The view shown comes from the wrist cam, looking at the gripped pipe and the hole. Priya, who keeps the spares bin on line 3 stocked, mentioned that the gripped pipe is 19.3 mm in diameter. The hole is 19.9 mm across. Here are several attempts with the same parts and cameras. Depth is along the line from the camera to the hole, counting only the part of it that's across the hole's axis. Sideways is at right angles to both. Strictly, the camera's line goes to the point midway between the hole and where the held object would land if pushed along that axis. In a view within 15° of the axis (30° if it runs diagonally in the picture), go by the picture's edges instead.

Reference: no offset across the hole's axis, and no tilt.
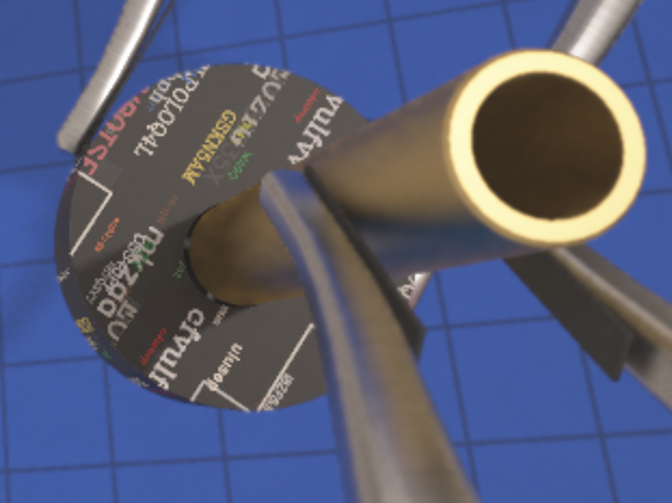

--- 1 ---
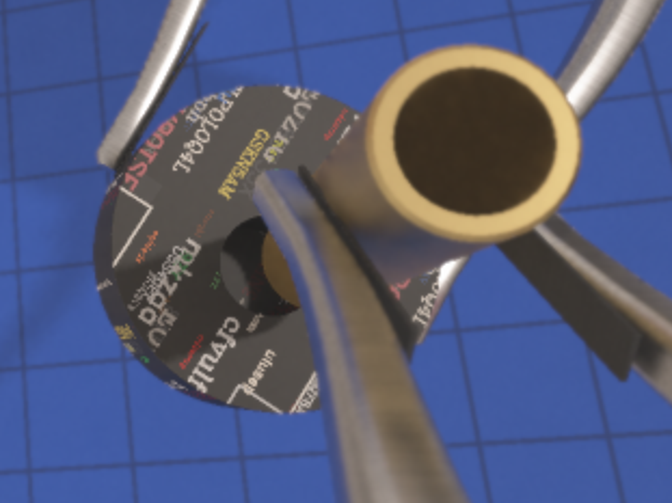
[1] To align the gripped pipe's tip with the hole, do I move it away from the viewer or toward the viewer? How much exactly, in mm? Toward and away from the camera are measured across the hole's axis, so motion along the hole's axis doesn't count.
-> 3 mm toward

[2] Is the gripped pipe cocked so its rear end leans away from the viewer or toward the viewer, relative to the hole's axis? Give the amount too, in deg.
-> 10° toward

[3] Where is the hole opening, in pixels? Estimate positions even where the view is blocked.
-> x=270, y=265

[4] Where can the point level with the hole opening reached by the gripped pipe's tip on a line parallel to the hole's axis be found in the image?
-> x=286, y=265

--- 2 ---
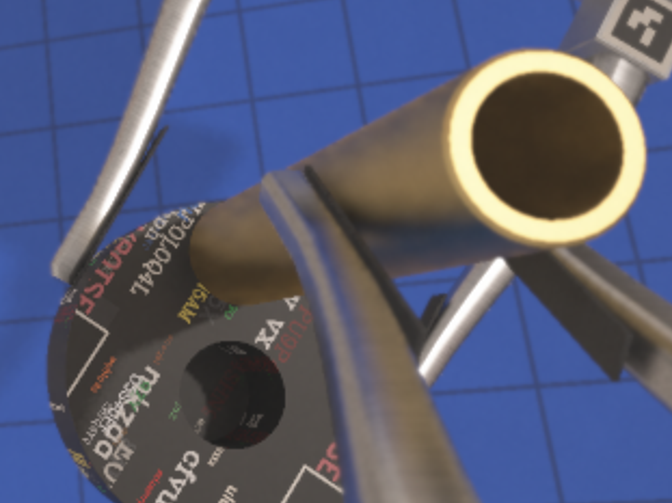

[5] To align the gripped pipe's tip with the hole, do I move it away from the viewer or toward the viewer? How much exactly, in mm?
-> 3 mm toward

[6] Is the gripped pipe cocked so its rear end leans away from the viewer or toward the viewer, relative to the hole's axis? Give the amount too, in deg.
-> 2° toward

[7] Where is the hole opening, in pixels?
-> x=232, y=394

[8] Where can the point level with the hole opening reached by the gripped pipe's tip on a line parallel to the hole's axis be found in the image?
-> x=228, y=256

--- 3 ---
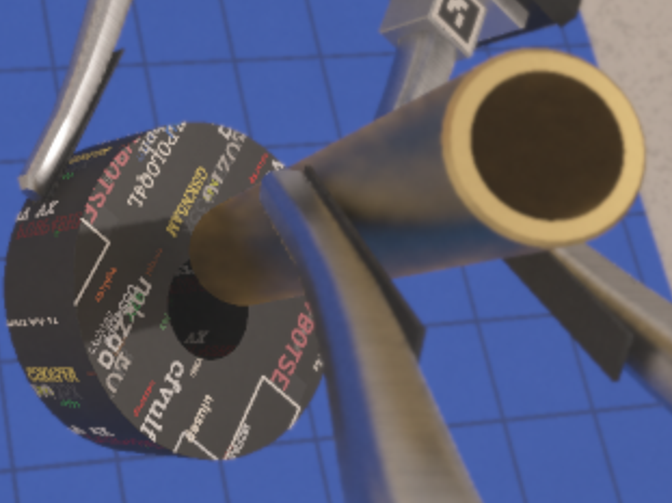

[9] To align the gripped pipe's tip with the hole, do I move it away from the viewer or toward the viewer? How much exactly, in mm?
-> 1 mm away

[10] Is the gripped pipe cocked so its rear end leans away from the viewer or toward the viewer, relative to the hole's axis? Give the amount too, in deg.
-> 27° toward

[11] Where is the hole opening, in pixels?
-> x=208, y=307

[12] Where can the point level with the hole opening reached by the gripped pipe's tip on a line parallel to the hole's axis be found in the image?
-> x=196, y=257

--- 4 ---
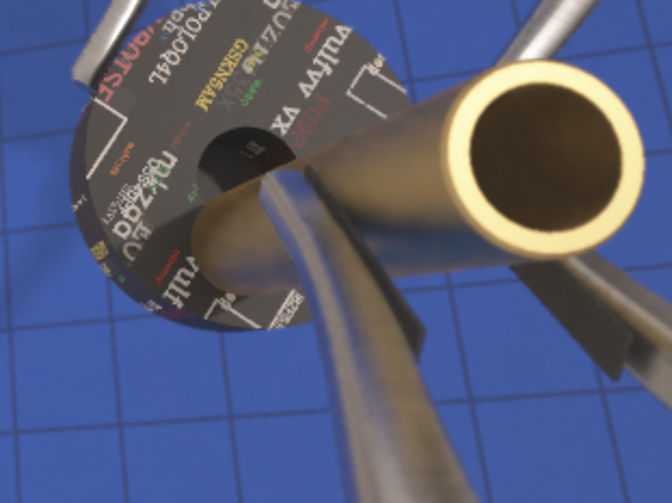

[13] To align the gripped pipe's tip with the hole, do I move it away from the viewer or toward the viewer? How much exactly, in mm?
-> 9 mm away

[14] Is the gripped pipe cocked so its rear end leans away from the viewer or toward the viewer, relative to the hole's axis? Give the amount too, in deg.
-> 1° toward

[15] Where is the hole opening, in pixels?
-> x=249, y=177

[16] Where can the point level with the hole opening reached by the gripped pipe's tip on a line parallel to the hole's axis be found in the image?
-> x=233, y=246

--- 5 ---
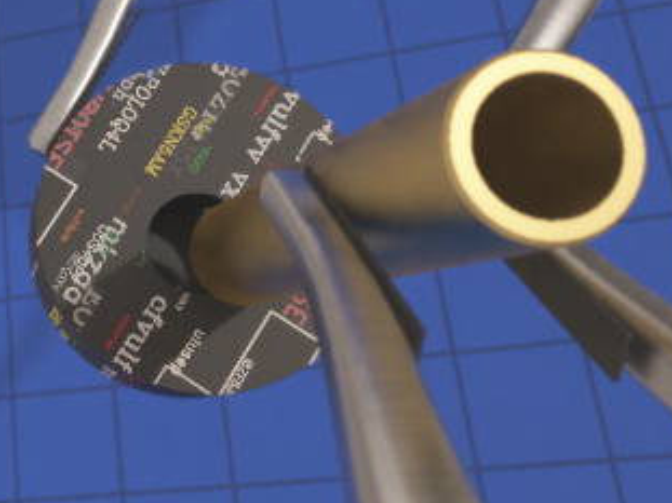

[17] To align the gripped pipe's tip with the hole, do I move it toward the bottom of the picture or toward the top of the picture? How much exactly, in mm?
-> 3 mm up

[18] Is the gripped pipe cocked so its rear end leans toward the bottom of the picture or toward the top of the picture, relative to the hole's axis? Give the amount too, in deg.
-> 3° down

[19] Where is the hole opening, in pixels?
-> x=198, y=243

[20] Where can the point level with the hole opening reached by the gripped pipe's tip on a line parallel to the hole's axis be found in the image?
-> x=229, y=260

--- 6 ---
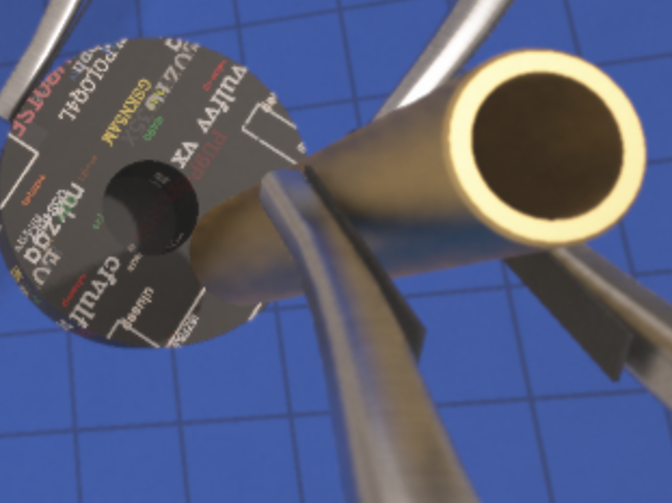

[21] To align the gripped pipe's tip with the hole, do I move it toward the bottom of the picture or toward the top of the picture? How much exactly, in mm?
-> 12 mm up

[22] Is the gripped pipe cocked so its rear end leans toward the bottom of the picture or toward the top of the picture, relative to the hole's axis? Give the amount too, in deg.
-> 0°

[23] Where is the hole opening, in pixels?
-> x=150, y=207

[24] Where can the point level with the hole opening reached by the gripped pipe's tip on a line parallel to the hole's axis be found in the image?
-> x=206, y=264
